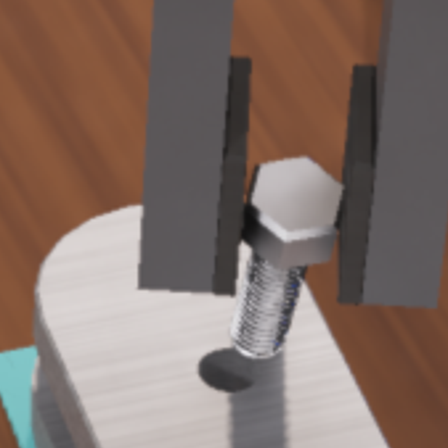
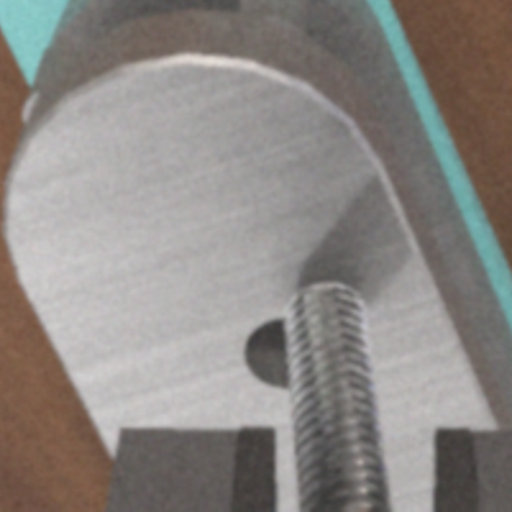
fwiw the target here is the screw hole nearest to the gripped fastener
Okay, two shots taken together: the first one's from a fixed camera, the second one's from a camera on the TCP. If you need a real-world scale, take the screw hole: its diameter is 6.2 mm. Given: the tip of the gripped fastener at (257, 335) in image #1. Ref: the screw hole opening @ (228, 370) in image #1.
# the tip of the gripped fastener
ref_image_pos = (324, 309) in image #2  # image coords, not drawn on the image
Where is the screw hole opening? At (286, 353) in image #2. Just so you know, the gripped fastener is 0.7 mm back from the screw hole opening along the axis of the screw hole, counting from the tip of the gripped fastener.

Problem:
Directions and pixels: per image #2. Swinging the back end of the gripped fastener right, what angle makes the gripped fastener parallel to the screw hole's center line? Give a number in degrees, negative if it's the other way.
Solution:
-6.5
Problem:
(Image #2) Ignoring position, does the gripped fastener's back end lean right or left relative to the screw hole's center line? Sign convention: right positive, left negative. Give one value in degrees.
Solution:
6.5
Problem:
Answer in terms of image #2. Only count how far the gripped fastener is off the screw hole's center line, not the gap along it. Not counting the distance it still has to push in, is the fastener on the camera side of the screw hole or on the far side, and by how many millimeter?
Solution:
On the camera side, 4.6 mm.
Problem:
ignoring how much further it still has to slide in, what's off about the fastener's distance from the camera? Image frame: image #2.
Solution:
it's too close
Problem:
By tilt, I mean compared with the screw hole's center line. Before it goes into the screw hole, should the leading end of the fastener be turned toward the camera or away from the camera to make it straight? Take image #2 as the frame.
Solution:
away
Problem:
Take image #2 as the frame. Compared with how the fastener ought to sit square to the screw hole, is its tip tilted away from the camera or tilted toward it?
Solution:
Toward it
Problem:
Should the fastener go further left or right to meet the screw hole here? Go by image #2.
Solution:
left
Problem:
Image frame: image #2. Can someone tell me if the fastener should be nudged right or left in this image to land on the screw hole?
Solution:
It should be nudged left.
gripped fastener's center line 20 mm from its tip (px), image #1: (290, 218)
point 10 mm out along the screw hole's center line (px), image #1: (233, 298)
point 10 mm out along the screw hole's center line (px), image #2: (280, 463)
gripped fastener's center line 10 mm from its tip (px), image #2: (337, 436)
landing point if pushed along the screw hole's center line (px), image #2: (324, 302)
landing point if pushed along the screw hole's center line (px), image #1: (257, 340)
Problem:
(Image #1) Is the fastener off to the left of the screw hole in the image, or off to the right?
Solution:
It's off to the right.
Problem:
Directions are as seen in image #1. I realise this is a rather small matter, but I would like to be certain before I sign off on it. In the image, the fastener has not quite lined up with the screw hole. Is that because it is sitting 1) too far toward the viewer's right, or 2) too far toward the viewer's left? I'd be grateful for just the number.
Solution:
1
